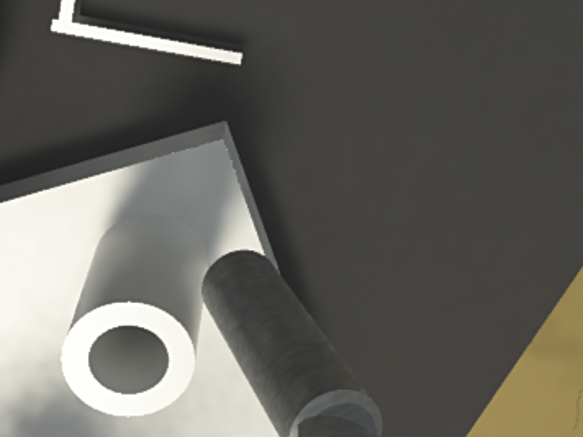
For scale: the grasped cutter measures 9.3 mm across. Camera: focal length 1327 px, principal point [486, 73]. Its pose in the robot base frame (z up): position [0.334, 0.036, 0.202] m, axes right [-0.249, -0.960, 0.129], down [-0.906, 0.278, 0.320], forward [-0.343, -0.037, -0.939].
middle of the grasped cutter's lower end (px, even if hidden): [238, 283]
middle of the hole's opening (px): [128, 360]
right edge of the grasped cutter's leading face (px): [267, 284]
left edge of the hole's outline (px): [88, 354]
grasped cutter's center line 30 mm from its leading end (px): [308, 391]
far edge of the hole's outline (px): [123, 394]
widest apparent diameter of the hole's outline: 81 px
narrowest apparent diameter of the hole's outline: 69 px
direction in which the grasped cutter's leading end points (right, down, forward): [-0.40, -0.23, 0.89]
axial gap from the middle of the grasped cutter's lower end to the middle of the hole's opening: 18.6 mm
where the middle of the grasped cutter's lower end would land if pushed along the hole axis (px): [244, 218]
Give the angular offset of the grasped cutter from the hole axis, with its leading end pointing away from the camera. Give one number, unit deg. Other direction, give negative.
8
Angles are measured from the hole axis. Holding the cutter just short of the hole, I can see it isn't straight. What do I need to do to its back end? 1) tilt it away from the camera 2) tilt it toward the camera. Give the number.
1
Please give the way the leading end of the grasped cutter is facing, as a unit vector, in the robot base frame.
[0.00, 0.29, -0.96]
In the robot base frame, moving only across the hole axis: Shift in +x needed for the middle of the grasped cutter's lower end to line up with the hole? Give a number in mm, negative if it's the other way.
-15.5
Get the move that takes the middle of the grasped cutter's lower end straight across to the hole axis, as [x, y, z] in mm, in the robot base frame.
[-15.5, 21.5, 0.0]
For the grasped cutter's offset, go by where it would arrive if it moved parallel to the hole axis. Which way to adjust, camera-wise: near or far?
Far.
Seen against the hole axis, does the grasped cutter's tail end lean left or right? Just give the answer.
right
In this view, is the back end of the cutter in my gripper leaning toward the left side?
No
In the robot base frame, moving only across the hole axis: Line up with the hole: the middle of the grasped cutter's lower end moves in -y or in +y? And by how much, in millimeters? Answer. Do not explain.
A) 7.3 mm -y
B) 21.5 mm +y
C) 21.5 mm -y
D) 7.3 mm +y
B
